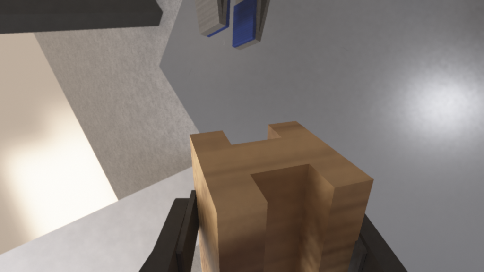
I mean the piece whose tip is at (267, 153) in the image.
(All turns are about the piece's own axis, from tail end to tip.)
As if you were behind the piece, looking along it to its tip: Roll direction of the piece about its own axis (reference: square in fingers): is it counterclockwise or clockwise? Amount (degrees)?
Clockwise, 18 degrees
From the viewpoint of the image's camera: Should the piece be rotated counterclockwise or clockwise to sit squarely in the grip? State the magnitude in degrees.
Clockwise, 18 degrees
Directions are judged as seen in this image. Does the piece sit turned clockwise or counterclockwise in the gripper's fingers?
Counterclockwise
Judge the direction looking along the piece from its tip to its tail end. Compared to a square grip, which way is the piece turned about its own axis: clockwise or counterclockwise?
Counterclockwise
